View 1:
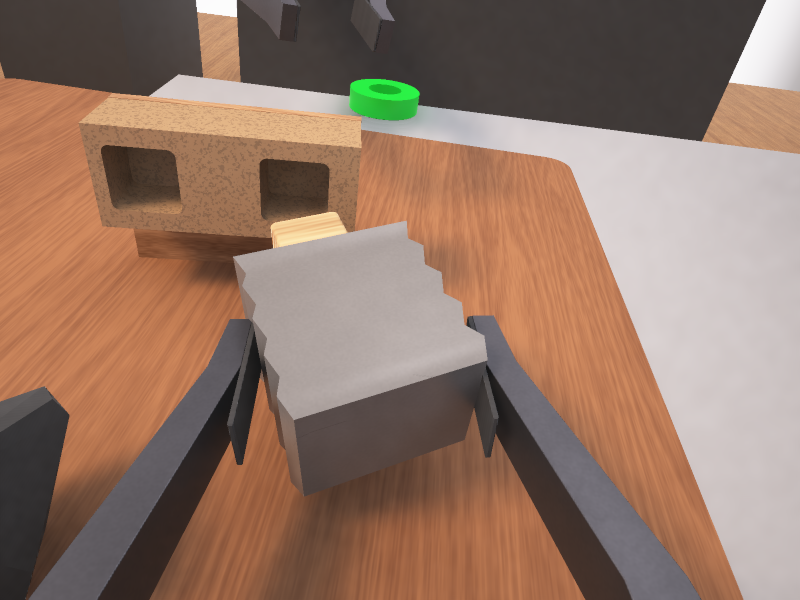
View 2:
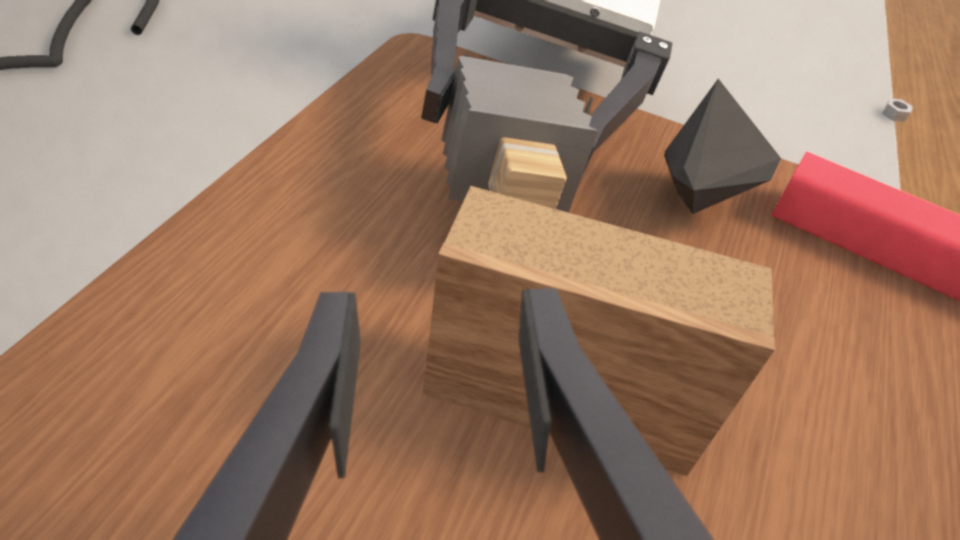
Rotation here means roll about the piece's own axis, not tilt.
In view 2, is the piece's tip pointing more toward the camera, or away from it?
Toward
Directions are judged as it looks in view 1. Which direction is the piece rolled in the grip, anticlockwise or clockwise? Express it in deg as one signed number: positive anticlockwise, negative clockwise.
-2
